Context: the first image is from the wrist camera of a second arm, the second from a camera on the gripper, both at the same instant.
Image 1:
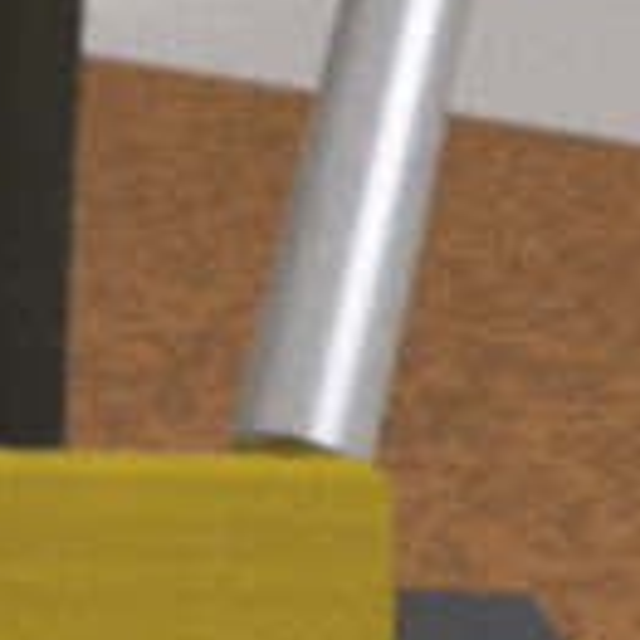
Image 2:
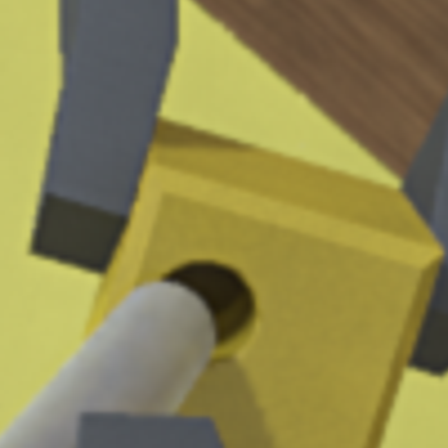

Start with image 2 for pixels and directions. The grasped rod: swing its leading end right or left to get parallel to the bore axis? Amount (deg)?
Left, 12°
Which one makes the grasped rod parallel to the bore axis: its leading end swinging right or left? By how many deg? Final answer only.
Left, 12°
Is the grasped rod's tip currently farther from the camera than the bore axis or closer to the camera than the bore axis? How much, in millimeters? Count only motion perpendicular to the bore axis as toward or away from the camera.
Farther, 0.6 mm
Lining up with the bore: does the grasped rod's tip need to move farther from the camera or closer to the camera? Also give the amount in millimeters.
Closer, 0.6 mm
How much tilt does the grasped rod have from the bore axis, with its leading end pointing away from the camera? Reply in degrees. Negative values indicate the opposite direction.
1
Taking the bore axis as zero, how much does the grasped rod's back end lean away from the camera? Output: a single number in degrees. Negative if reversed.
-1
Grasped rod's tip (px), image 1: (294, 471)
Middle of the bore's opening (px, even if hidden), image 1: (241, 505)
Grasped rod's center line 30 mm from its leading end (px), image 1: (381, 103)
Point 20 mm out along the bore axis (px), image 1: (250, 231)
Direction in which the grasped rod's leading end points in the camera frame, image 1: [-0.21, 0.86, -0.47]
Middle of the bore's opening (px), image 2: (204, 314)
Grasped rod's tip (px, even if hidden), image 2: (165, 331)
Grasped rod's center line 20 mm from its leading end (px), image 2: (118, 391)
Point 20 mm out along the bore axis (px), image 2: (210, 375)
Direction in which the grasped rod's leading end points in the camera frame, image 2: [0.24, -0.10, 0.97]
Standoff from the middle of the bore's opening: 3.0 mm
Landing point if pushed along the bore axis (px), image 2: (164, 322)
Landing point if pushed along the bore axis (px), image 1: (293, 515)
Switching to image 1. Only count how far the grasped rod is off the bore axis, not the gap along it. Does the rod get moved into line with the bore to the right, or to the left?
left
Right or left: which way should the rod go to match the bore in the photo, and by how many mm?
Left, 3.5 mm
